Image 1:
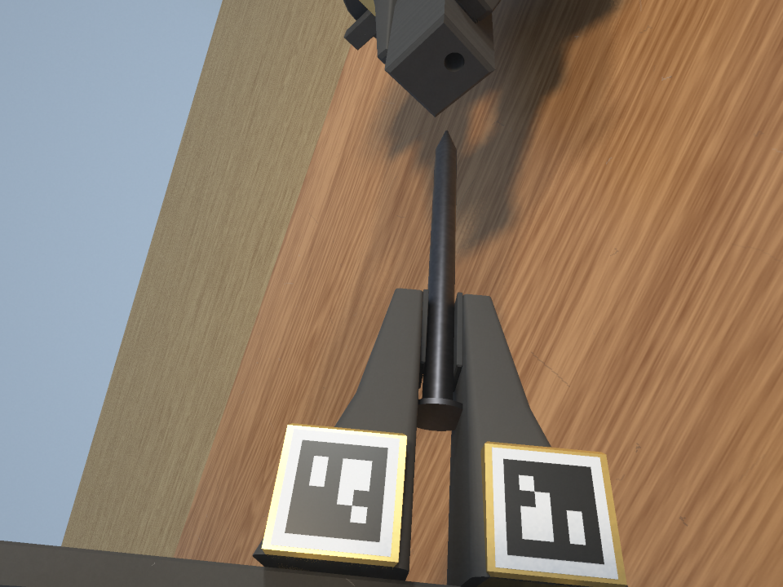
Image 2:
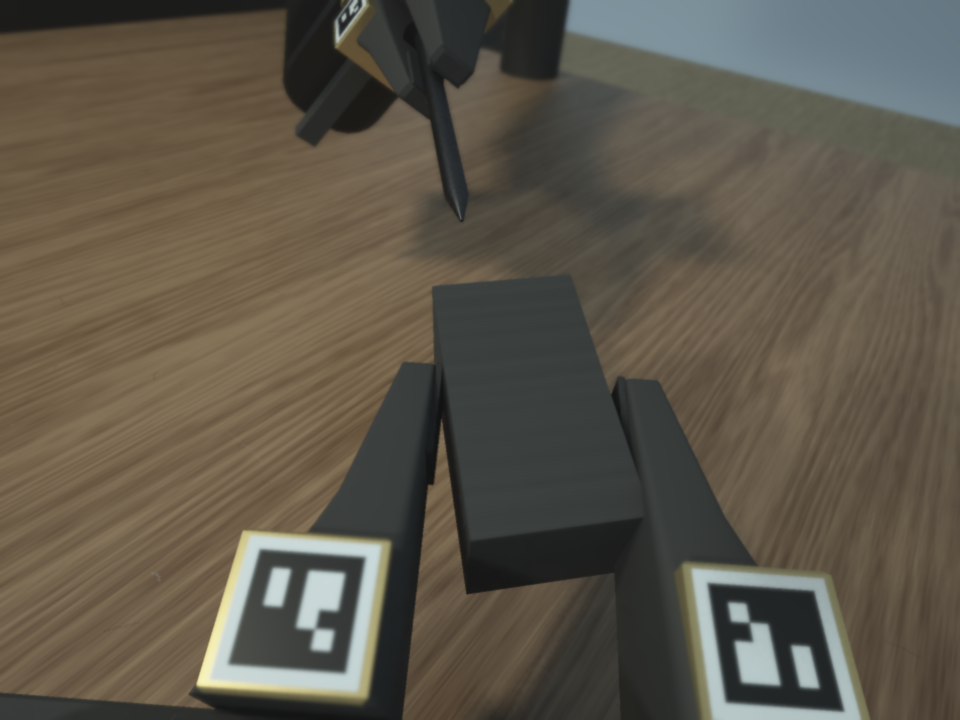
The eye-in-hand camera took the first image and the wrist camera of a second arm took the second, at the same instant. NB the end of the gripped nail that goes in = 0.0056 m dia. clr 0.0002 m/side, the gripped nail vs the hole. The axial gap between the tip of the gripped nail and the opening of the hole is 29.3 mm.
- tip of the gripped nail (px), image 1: (446, 131)
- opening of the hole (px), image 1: (454, 62)
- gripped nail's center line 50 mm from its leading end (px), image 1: (441, 280)
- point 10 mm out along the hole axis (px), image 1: (453, 81)
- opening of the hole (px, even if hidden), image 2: (468, 322)
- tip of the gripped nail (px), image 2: (461, 221)
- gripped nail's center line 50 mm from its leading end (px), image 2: (435, 94)
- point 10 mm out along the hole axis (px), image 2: (460, 284)
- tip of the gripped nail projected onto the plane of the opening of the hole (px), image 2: (483, 324)
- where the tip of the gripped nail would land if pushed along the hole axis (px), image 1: (448, 70)
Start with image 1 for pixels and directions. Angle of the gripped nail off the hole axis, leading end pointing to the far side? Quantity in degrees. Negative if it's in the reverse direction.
0
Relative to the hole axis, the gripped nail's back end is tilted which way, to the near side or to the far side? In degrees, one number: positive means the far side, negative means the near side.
0
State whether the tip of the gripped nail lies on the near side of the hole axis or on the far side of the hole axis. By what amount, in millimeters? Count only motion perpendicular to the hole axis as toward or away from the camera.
far side, 2.6 mm
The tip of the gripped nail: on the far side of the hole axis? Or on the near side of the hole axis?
far side
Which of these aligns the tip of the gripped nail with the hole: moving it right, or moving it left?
right
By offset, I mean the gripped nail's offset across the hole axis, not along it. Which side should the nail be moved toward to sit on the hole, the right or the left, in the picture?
right
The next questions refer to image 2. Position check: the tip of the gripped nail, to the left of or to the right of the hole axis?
right
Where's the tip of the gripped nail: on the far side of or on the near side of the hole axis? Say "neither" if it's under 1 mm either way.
far side
